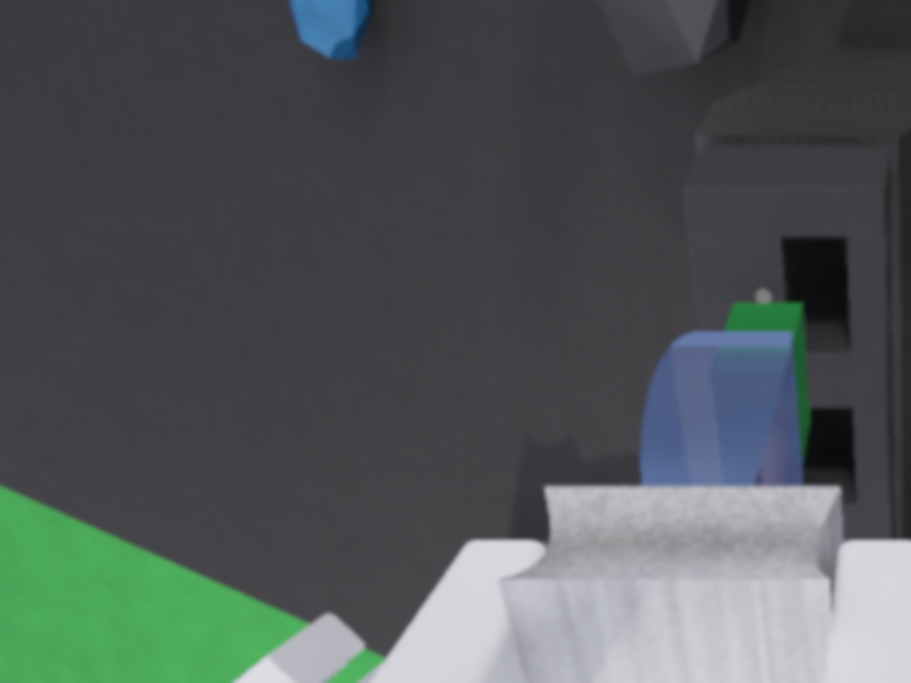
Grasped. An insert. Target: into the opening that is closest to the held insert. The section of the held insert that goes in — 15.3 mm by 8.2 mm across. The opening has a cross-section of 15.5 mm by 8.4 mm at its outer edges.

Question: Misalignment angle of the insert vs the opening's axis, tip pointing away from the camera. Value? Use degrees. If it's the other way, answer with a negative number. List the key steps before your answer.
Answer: If it were straight, the insert would be seen about 25° from end-on
It's seen about 25° from end-on
Its tail end leans 25 - 25 = 0°
Answer: 0
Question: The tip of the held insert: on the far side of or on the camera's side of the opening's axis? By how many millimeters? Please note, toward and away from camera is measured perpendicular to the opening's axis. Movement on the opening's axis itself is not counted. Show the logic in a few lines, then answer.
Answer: Tip at (774, 360), opening at (817, 296)
Gap along the axis ≈ 12.8 mm
Pushed straight in, it lands at (784, 320)
Its miss has a component of 31.9 px away from the camera
Scale that way ≈ 7.22 px/mm
Offset = 31.9 / 7.22 = 4.4 mm
Answer: 4.4 mm to the far side
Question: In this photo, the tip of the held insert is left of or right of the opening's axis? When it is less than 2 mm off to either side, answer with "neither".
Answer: left
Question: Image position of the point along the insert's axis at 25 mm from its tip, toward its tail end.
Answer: (749, 456)
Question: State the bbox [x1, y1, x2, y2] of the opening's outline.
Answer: [780, 236, 851, 352]
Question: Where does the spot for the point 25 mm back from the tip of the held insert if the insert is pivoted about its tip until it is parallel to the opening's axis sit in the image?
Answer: (749, 456)
